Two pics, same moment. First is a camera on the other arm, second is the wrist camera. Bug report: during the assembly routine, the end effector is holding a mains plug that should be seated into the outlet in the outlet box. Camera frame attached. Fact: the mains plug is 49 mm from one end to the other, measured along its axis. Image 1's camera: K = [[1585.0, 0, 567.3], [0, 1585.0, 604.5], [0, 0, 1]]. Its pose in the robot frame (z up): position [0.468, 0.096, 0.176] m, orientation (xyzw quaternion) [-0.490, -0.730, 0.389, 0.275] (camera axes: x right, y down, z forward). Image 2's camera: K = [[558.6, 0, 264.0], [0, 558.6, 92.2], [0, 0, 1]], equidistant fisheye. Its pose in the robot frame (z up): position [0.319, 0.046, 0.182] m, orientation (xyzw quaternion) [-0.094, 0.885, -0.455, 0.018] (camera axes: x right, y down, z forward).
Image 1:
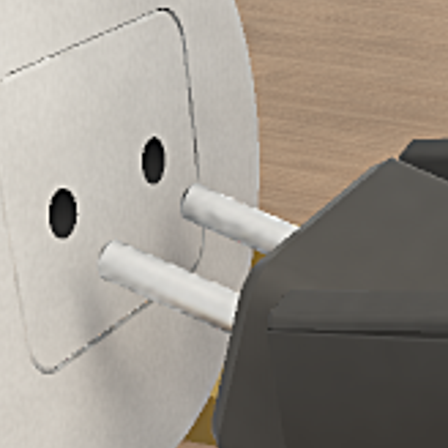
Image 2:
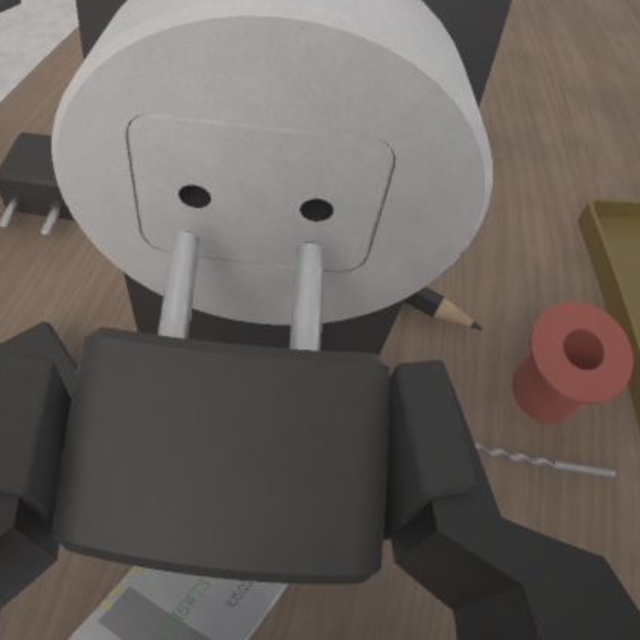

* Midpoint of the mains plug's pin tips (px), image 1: (147, 226)
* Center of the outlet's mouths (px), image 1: (110, 186)
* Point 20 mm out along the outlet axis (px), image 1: (277, 207)
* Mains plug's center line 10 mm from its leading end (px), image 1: (229, 262)
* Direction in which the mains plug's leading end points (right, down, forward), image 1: [-0.91, -0.40, 0.03]
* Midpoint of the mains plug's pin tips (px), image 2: (249, 240)
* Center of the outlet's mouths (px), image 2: (255, 203)
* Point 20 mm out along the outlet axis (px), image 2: (237, 313)
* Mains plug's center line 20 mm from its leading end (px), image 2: (235, 368)
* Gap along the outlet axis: 4.2 mm
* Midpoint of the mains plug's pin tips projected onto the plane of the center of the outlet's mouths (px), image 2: (252, 220)
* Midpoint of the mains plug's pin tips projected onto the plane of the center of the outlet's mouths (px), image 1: (113, 222)
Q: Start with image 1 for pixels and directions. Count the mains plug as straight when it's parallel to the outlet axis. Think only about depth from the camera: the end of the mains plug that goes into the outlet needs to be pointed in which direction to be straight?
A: Away from the camera
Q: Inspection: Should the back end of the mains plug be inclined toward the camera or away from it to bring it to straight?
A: The back end should be inclined 8.4° toward the camera.
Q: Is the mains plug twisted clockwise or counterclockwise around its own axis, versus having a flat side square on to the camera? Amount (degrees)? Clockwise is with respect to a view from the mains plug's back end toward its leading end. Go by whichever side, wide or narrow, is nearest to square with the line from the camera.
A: 29.6° counterclockwise
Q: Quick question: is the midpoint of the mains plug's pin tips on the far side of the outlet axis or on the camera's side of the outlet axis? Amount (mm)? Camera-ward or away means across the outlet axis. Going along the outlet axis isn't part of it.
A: 1.2 mm to the far side
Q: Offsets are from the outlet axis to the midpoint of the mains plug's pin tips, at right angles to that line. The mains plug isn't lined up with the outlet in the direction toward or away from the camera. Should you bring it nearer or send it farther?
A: Nearer
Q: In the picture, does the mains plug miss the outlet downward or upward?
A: It misses downward in the picture.
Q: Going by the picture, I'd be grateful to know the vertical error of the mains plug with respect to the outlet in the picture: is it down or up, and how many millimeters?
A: Down, 3.8 mm
